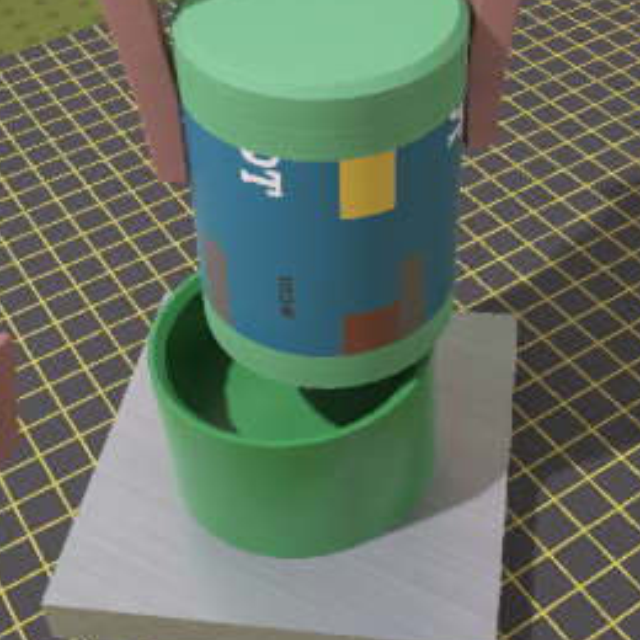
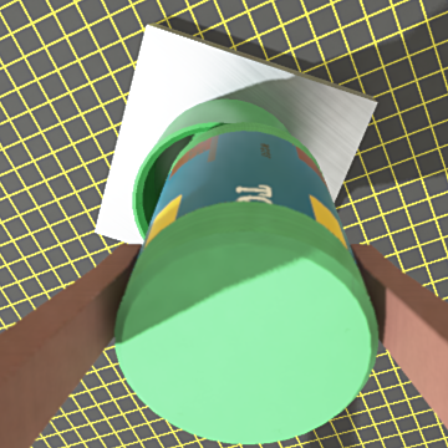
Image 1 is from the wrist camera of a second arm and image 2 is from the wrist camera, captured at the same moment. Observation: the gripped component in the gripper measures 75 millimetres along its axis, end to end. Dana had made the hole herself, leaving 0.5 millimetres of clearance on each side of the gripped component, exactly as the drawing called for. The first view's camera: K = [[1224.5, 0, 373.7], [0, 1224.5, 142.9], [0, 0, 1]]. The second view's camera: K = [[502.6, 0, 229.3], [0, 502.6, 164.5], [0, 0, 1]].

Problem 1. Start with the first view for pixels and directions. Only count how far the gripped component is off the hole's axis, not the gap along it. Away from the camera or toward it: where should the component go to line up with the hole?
Toward it

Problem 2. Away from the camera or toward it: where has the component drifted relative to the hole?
Away from it

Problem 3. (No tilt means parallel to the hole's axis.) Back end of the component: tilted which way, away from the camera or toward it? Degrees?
Toward the camera, 2°

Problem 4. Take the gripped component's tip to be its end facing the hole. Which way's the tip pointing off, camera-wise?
Away from the camera.

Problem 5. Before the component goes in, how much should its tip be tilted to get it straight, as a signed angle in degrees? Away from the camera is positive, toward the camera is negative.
-2°

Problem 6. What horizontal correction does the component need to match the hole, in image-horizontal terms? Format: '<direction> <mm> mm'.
left 9 mm

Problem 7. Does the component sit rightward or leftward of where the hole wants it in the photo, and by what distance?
Rightward, 9 mm

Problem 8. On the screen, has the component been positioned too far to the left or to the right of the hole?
It has been positioned too far to the right.

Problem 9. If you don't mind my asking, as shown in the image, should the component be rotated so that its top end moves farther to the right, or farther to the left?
Its top end should move 3° farther to the left.

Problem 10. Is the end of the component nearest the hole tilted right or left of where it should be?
left
